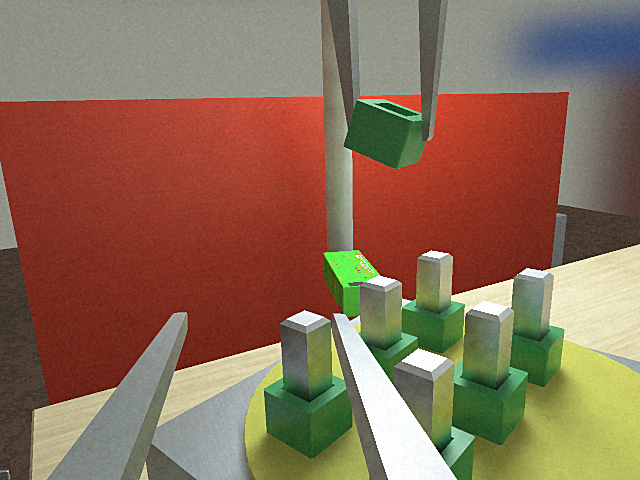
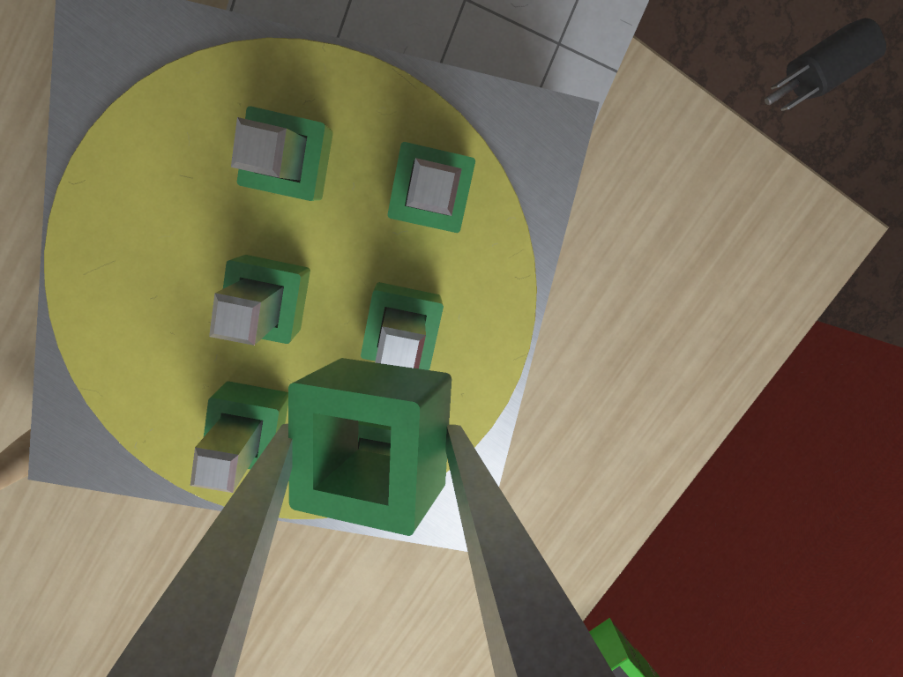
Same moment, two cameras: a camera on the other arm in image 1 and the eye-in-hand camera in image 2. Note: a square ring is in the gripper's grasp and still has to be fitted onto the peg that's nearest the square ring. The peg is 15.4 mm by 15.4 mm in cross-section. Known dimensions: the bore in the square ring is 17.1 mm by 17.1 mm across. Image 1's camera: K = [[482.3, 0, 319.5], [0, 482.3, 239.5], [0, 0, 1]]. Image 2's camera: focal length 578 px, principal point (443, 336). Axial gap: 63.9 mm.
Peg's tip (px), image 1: (381, 280)
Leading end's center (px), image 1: (381, 154)
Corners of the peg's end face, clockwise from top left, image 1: (365, 281), (378, 275), (396, 280), (384, 286)
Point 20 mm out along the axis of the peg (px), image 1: (381, 243)
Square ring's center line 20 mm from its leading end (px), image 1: (395, 113)
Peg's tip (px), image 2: (399, 353)
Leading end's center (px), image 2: (391, 422)
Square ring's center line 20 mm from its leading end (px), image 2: (354, 455)
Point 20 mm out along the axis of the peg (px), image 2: (398, 370)
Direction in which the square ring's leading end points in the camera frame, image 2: [0.30, -0.20, 0.93]
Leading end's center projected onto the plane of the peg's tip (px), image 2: (398, 351)
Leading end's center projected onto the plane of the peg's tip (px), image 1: (381, 281)
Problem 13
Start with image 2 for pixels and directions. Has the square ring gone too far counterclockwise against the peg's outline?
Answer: Yes
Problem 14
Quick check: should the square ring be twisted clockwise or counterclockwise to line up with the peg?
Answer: clockwise
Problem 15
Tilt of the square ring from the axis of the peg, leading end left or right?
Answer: Right
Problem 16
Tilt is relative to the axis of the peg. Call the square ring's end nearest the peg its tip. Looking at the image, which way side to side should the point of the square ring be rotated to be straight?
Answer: Left
